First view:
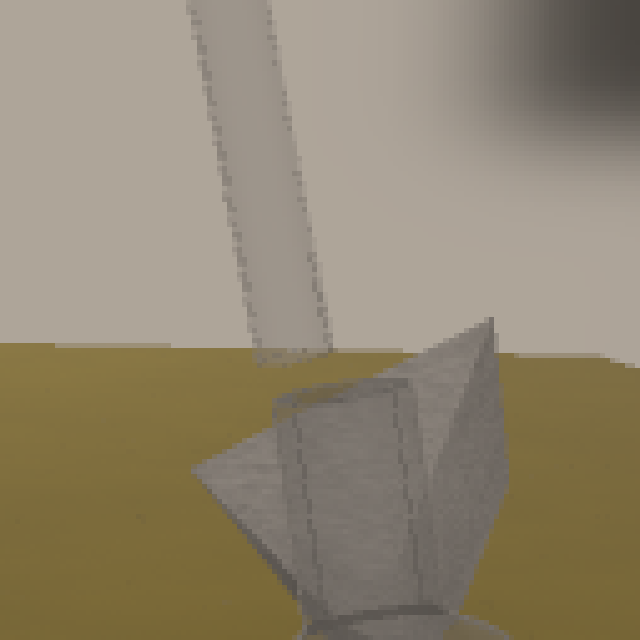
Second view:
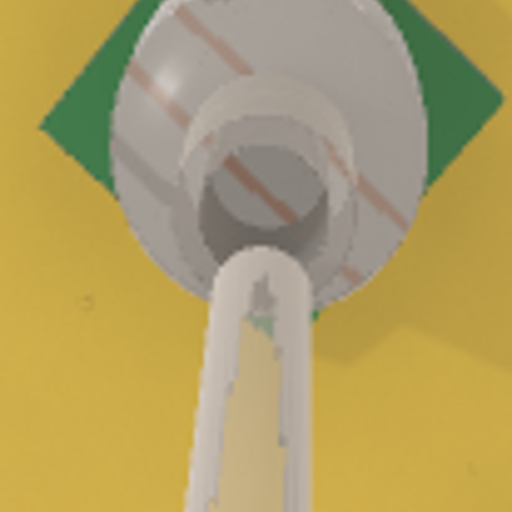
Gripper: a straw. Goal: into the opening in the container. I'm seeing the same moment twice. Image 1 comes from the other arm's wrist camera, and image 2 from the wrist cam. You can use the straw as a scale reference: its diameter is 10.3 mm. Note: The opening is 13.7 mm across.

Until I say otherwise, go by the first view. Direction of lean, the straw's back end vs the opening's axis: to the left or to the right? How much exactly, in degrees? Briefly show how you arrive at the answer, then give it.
Tip at [295, 356]
30 mm back along its center line: [253, 130]
If it were straight, that would be at [262, 129]
The difference has a component of 9.6 px to the left
At about 7.73 px/mm, that's 9.6 / 7.73 = 1.2 mm
Its back end leans asin(1.2 / 30) = 2° that way, so its tip points to the right
Final answer: 2° left

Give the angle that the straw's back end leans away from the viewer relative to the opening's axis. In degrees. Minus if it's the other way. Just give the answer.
-2

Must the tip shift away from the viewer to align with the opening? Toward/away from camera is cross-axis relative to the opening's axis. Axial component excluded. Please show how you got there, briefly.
Tip at [295, 356], opening at [342, 391]
Gap along the axis ≈ 6.1 mm
Pushed straight in, it lands at [302, 402]
Its miss has a component of 5.0 px toward the viewer
Scale that way ≈ 1.12 px/mm
Offset = 5.0 / 1.12 = 4.5 mm
Final answer: Yes

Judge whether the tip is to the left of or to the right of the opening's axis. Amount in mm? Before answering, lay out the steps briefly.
Tip at [295, 356], opening at [342, 391]
Gap along the axis ≈ 6.1 mm
Pushed straight in, it lands at [302, 402]
Its miss has a component of 41.4 px to the left
Scale that way ≈ 7.56 px/mm
Offset = 41.4 / 7.56 = 5.5 mm
Final answer: 5.5 mm left

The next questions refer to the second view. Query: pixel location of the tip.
[261, 297]

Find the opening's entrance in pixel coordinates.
[264, 214]

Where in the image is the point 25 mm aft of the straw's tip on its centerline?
[257, 369]

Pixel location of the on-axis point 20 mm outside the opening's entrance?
[261, 253]

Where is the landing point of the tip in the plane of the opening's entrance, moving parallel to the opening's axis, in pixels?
[262, 285]
